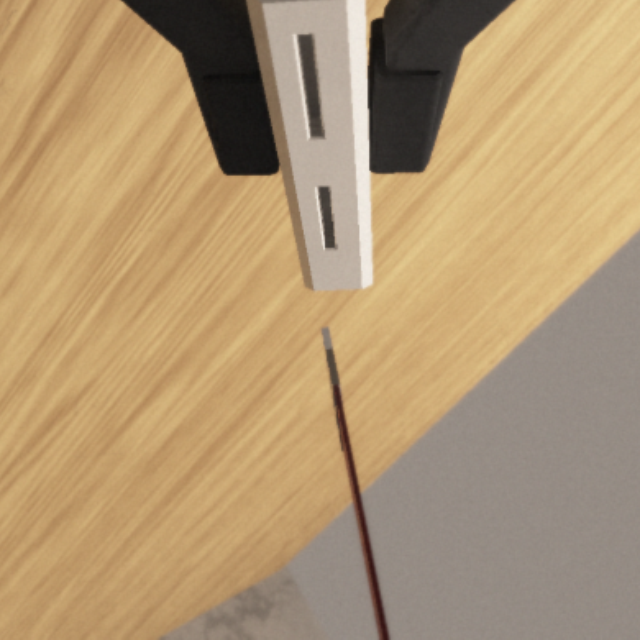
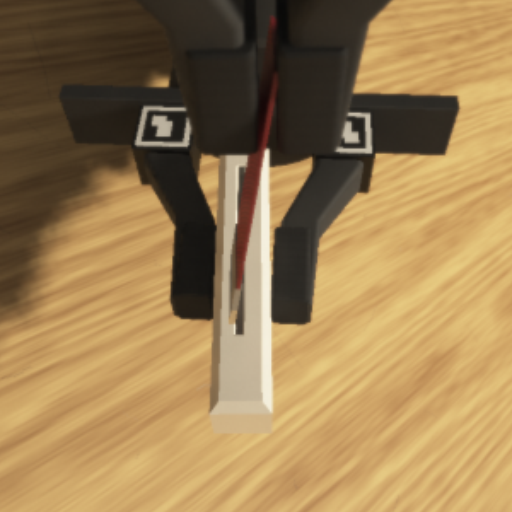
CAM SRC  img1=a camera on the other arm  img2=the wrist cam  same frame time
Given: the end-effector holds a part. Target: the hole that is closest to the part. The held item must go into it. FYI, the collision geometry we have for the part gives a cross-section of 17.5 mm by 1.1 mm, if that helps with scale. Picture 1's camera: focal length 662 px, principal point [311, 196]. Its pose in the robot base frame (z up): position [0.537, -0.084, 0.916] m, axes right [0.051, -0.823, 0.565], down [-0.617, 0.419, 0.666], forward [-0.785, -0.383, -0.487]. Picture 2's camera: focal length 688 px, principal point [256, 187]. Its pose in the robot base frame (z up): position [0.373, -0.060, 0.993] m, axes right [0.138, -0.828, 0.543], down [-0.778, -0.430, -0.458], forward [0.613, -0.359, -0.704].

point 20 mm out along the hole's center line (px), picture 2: [235, 253]
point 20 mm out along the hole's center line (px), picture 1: [328, 335]
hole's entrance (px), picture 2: [239, 297]
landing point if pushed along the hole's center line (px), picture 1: [327, 248]
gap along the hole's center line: 20.7 mm
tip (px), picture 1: [330, 363]
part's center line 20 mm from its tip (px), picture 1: [354, 486]

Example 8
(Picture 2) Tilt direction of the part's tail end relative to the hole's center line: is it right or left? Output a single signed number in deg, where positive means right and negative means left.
11

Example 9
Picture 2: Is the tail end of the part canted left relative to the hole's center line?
no
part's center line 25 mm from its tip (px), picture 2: [248, 195]
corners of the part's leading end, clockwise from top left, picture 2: [230, 258], [235, 258], [234, 324], [228, 324]
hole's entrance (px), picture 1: [326, 220]
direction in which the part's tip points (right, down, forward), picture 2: [-0.14, 0.76, 0.63]

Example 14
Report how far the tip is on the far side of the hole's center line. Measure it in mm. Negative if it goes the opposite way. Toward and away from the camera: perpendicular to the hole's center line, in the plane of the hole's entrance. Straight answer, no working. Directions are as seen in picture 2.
-8.7

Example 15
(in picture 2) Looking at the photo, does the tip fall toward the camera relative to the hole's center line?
yes

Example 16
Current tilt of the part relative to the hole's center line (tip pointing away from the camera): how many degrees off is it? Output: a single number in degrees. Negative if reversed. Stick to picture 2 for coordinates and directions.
-14

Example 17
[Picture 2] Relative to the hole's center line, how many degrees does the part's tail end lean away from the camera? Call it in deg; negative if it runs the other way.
14
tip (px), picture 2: [232, 289]
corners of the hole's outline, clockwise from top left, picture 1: [316, 187], [328, 187], [335, 249], [325, 249]
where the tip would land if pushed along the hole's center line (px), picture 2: [237, 332]
